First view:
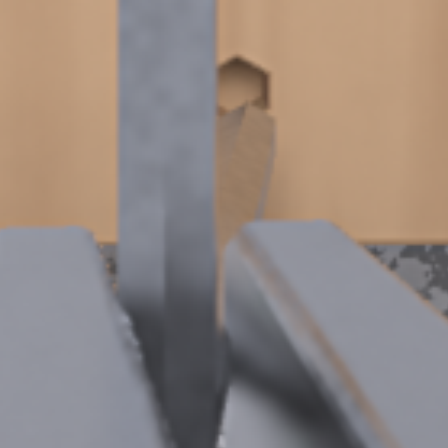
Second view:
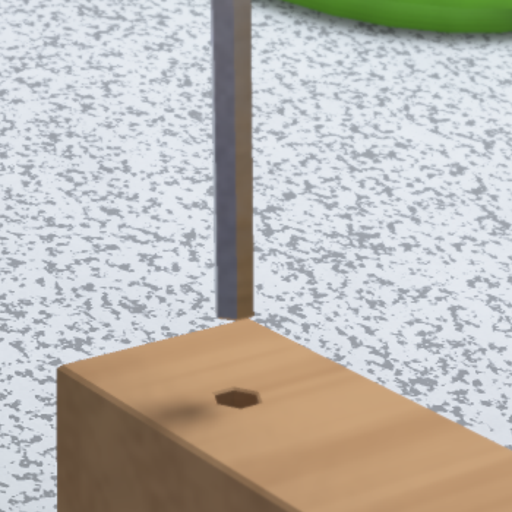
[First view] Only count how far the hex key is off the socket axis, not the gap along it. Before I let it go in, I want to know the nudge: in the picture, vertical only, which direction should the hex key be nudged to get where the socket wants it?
Up
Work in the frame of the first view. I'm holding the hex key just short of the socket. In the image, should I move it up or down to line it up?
up
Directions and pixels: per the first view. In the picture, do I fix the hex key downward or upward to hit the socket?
Fix it upward in the picture.
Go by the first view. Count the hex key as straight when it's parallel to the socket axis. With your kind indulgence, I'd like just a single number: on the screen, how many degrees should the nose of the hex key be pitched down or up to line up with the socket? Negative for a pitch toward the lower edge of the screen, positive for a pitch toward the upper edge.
+2°
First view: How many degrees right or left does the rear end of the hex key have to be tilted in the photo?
7° right.
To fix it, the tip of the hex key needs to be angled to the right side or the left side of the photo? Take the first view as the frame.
It needs to be angled to the left side.
